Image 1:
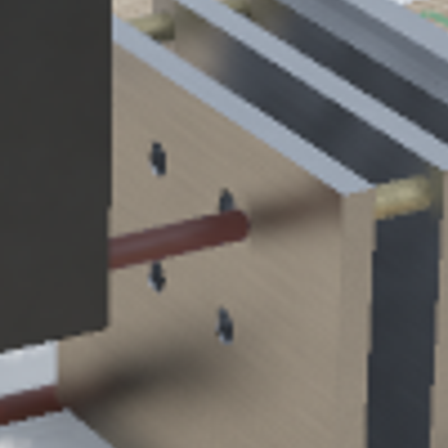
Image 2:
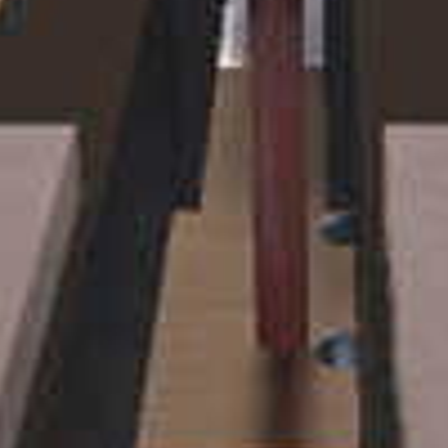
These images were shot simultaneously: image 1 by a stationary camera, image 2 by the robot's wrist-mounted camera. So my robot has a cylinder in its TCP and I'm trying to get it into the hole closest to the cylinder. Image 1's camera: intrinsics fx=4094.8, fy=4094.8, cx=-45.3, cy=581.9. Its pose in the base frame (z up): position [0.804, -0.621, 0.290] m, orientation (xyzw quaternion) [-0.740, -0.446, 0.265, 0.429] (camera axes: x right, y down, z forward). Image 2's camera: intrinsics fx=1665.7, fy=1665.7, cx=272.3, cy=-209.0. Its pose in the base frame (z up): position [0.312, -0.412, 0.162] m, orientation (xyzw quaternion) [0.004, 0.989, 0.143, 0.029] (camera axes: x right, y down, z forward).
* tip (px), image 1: [244, 223]
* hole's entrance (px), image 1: [226, 207]
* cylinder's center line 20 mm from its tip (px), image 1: [130, 249]
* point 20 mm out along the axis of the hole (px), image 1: [112, 234]
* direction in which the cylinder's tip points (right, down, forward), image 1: [0.88, -0.23, 0.40]
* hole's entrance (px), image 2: [343, 349]
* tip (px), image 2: [282, 343]
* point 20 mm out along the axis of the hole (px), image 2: [342, 149]
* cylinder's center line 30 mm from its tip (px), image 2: [275, 40]
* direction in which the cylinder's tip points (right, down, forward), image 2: [0.02, 0.96, 0.29]
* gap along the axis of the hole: 0.2 mm
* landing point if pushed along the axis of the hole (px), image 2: [282, 345]
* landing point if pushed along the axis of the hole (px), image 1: [245, 223]
